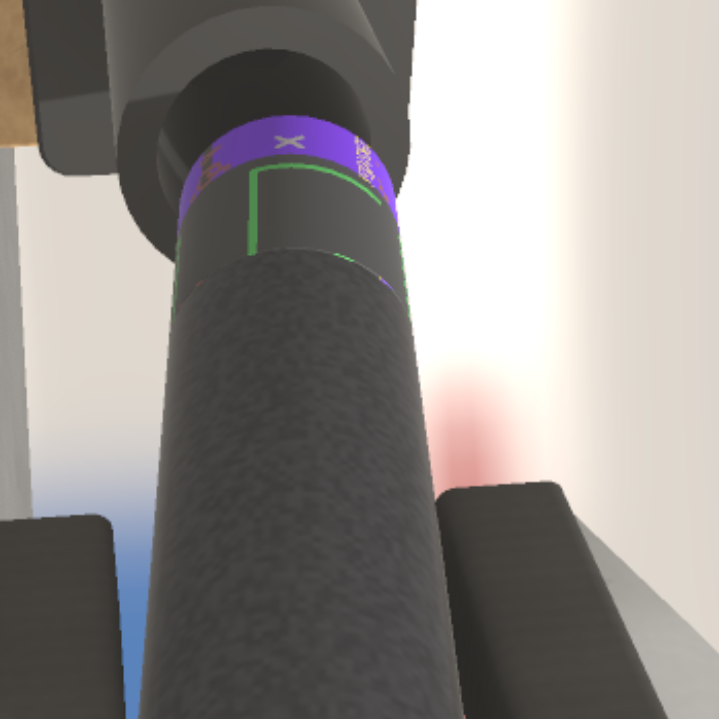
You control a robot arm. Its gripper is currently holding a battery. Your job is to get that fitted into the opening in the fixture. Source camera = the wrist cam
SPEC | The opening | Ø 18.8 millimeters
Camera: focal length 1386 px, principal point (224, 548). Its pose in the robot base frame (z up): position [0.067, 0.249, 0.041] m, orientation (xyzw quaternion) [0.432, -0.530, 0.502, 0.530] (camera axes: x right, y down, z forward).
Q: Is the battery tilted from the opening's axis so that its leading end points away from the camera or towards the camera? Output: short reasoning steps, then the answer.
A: If it were straight, the battery would be seen about 28° from end-on
It's seen about 31° from end-on
Its rear end leans 31 - 28 = 3° away from the camera, so its leading end points towards the camera
=> towards
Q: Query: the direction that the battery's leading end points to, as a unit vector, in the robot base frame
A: [0.60, -0.79, 0.12]
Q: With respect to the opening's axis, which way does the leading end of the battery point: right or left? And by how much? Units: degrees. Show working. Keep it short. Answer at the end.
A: Leading end at (287, 213)
50 mm back along its center line: (298, 661)
If it were straight, that would be at (401, 614)
The difference has a component of 113.2 px left
At about 17.22 px/mm, that's 113.2 / 17.22 = 6.6 mm
Its rear end leans asin(6.6 / 50) = 8° that way, so its leading end points right
=> right, 8 degrees
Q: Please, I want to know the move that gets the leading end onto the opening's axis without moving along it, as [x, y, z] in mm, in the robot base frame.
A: [1.9, 1.2, -1.2]
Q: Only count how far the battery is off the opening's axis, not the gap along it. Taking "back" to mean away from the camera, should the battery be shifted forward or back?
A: forward
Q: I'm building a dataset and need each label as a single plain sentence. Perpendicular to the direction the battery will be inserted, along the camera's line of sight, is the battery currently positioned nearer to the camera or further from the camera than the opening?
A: It is positioned further from the camera.
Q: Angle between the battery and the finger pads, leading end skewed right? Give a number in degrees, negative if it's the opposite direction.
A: 7
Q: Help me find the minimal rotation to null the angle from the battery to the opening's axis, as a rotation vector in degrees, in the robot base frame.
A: [6, 4, -4]
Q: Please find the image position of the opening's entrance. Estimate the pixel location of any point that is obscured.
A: (264, 156)
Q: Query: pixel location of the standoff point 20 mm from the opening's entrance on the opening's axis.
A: (295, 268)
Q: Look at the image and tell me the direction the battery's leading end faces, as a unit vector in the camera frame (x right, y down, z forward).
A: [0.02, -0.70, 0.71]
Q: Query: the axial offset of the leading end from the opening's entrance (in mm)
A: 6.6 mm
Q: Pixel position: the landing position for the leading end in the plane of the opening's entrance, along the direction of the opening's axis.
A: (277, 179)
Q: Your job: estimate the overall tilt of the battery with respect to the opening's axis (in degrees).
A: 8 degrees
